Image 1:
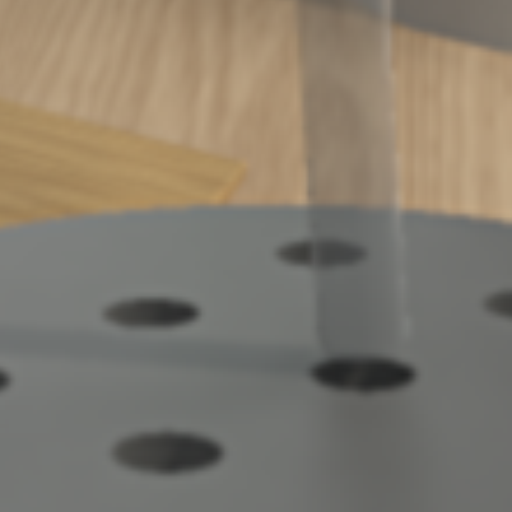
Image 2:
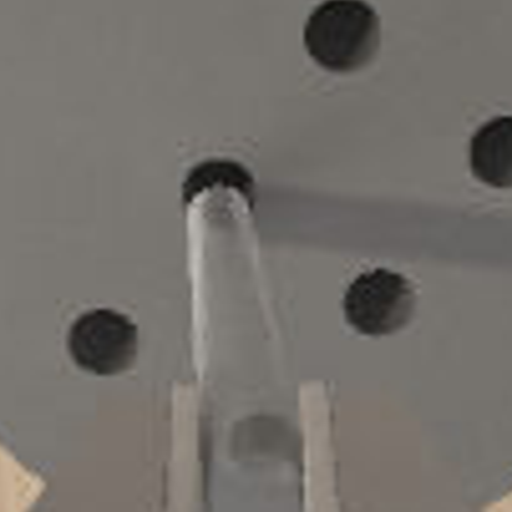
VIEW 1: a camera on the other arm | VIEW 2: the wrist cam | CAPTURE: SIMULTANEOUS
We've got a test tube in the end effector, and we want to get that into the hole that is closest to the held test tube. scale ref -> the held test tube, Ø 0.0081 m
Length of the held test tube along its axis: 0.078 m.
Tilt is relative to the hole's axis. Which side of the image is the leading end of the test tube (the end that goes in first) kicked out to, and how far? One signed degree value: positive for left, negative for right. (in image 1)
-3.1°
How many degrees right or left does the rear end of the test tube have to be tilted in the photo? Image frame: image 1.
3.1° right.
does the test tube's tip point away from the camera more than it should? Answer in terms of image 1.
yes
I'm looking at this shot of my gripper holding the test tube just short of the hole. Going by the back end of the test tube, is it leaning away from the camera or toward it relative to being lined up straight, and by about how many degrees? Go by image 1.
Toward the camera, 5.6°
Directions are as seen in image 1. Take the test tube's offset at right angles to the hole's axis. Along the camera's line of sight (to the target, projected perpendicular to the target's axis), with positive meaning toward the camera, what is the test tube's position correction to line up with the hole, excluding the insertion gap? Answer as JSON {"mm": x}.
{"mm": 1.9}
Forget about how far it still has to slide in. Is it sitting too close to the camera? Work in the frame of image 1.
No
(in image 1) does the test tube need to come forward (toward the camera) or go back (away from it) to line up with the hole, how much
forward, 1.9 mm
